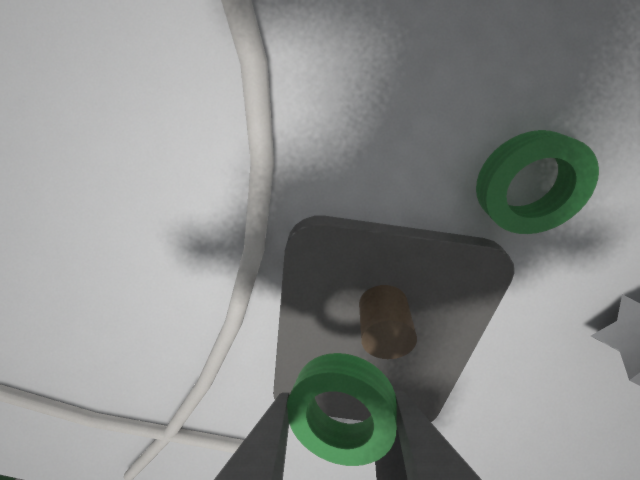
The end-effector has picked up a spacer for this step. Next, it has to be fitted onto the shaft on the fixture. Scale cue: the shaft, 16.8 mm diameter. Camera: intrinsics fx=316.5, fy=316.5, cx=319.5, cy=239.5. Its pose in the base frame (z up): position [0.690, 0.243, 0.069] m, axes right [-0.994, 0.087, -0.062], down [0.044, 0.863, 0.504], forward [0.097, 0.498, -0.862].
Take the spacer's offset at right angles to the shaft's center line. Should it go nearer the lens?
Yes

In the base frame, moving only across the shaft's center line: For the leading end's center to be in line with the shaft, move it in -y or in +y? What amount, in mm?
4.2 mm -y
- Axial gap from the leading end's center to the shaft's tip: 15.8 mm

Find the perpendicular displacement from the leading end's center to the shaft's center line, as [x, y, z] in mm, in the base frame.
[-13.9, -4.2, 0.0]
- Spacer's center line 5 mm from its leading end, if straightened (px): [344, 415]
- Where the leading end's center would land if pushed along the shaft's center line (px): [344, 350]

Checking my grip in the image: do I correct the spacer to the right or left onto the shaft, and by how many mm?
Right, 14.0 mm

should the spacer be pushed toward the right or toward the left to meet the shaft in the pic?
toward the right
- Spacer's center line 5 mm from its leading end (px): [341, 411]

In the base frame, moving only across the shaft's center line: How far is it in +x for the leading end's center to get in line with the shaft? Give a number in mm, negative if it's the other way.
-13.9

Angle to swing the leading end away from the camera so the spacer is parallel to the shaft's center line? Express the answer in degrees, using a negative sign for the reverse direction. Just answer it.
-16

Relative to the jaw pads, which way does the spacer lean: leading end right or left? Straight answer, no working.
Right
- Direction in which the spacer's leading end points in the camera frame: [0.23, -0.25, 0.94]
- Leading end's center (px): [344, 397]

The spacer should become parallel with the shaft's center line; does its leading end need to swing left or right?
Left

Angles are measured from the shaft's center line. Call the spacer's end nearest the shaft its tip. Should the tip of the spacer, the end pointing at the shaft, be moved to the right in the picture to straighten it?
No
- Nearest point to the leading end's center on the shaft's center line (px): [396, 387]
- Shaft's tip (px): [389, 340]
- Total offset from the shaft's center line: 14.5 mm
